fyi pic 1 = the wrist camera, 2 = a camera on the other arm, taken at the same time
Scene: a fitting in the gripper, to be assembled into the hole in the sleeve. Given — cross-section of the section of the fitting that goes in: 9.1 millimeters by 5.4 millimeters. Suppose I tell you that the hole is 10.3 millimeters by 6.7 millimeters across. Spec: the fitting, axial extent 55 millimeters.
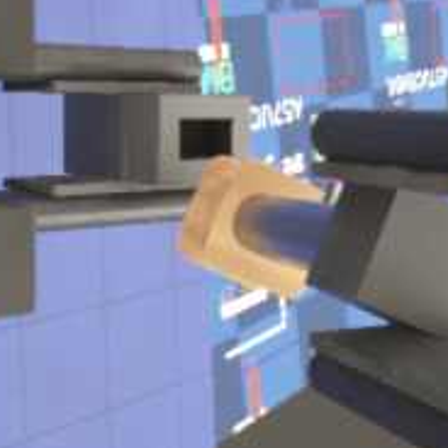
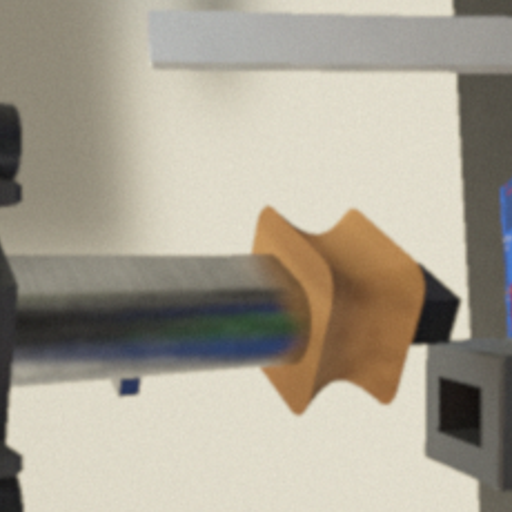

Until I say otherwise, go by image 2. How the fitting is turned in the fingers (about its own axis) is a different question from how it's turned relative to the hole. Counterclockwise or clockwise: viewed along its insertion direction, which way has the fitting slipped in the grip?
It has slipped clockwise in the grip.
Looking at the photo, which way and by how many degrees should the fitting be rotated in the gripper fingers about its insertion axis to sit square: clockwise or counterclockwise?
counterclockwise, 25°
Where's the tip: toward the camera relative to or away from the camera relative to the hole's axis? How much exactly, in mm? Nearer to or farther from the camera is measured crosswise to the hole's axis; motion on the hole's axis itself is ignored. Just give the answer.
toward, 1.8 mm
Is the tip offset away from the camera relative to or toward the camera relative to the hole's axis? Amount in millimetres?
toward, 1.8 mm
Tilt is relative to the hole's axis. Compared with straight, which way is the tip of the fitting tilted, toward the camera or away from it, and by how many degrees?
Away from the camera, 7°
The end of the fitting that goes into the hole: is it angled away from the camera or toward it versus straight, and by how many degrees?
Away from the camera, 7°
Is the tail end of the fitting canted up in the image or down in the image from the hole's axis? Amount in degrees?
down, 2°
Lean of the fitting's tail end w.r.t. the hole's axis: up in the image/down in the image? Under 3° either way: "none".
none
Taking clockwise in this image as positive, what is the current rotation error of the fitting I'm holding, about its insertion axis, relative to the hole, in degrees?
+25°
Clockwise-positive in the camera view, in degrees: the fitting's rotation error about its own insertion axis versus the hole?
25°
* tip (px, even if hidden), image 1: [216, 217]
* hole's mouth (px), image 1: [206, 139]
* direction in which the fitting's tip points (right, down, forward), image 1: [-0.48, -0.04, 0.88]
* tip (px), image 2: [435, 301]
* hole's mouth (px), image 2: [459, 410]
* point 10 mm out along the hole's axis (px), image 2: [378, 417]
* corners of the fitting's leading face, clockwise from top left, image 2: [421, 263], [462, 299], [450, 341], [411, 303]
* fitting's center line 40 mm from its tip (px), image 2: [47, 317]
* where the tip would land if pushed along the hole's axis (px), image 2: [461, 301]
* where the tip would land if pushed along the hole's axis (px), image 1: [204, 215]
